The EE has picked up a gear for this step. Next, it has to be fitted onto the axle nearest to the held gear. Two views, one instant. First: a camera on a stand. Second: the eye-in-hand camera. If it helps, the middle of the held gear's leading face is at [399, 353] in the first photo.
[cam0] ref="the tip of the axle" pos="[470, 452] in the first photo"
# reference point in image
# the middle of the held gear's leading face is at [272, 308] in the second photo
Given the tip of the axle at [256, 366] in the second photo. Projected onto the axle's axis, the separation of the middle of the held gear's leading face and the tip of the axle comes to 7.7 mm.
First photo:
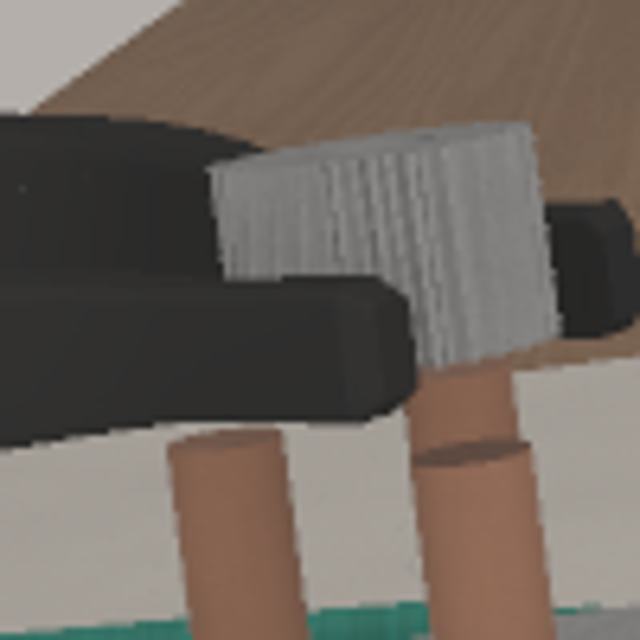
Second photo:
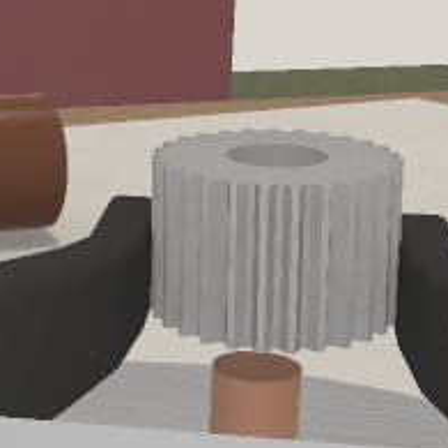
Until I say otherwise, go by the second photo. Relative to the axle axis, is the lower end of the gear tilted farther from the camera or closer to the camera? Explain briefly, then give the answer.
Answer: If it were straight, the gear would be seen about 72° from end-on
It's seen about 70° from end-on
Its back end leans 72 - 70 = 2° closer to the camera, so its lower end points farther from the camera
So: Farther
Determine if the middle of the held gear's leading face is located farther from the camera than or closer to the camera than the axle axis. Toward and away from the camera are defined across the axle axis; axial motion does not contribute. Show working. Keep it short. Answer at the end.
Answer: The second photo: lower end at [272, 308], axle at [256, 366]
The first photo: lower end at [399, 353], axle at [470, 452]
Let g be the gap along the axis, d the offset away from the second photo's camera, and s the offset to the right in the second photo
s ≈ 1.3 mm
In the second photo it looks 5.7 mm out along the axis: 0.94 g + 0.34 d = 5.7
In the first photo it looks -4.3 mm across the axis (right is positive): 0.79 d - 0.62 s = -4.3
Solving: g = 7.7 mm, d = -4.4 mm
So: Closer
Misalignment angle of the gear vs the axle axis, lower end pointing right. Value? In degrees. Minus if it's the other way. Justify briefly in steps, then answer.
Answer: Lower end at [272, 308]
10 mm back along its center line: [275, 210]
If it were straight, that would be at [278, 209]
The difference has a component of 3.0 px left
At about 10.25 px/mm, that's 3.0 / 10.25 = 0.3 mm
Its back end leans asin(0.3 / 10) = 2° that way, so its lower end points right
So: 2
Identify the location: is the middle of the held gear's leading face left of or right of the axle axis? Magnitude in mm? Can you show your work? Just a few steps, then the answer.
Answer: Lower end at [272, 308], axle at [256, 366]
Gap along the axis ≈ 7.7 mm
Pushed straight on, it lands at [268, 382]
Its miss has a component of 12.6 px right
Scale that way ≈ 9.85 px/mm
Offset = 12.6 / 9.85 = 1.3 mm
So: 1.3 mm right
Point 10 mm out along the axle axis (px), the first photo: [452, 319]
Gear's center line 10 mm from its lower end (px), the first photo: [380, 219]
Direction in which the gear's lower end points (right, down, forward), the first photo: [0.14, 0.99, -0.03]
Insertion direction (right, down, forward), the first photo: [0.13, 0.99, 0.01]
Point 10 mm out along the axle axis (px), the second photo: [262, 272]
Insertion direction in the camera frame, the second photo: [-0.04, 0.98, 0.17]
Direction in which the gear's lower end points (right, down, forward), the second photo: [-0.01, 0.98, 0.21]
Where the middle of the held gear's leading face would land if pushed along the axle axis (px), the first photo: [412, 455]
